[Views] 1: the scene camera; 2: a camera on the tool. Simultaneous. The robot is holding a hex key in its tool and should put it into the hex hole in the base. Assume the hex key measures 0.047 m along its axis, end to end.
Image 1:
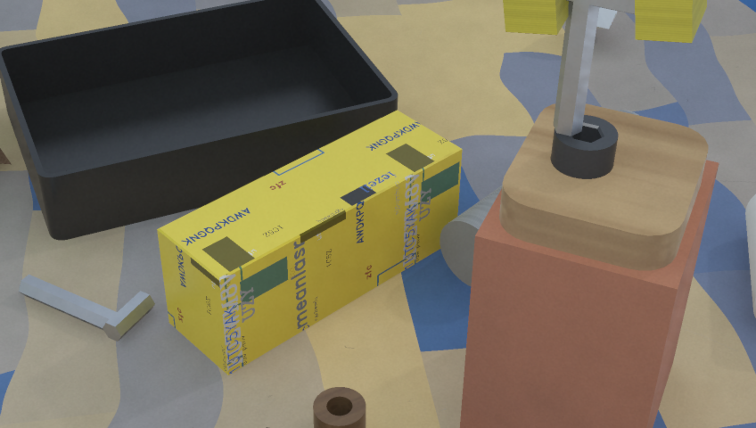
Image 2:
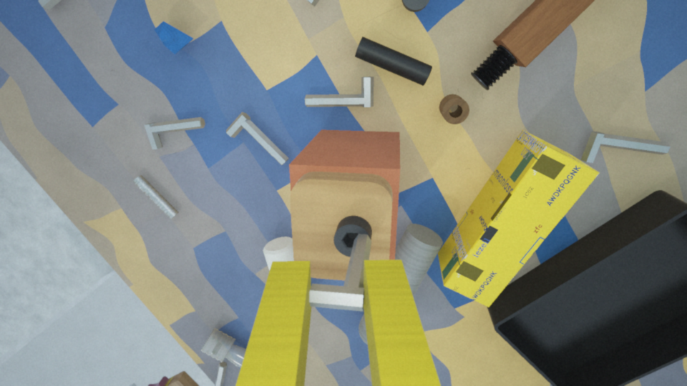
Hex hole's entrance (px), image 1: (586, 132)
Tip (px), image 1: (567, 129)
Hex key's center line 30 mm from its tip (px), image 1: (579, 34)
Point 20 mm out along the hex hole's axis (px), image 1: (595, 70)
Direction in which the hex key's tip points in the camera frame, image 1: [-0.01, 0.79, 0.62]
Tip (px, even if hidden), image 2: (363, 240)
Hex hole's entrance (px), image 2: (352, 241)
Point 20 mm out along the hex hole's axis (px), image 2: (346, 264)
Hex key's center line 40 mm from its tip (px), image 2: (353, 293)
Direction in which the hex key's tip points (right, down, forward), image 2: [0.14, -0.37, 0.92]
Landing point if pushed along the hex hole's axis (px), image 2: (363, 240)
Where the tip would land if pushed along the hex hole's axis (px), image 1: (567, 129)
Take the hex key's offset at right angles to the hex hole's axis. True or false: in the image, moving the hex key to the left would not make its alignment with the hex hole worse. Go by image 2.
True
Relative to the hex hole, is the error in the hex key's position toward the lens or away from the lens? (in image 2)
Toward the lens
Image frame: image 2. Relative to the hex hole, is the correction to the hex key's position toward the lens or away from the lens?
Away from the lens
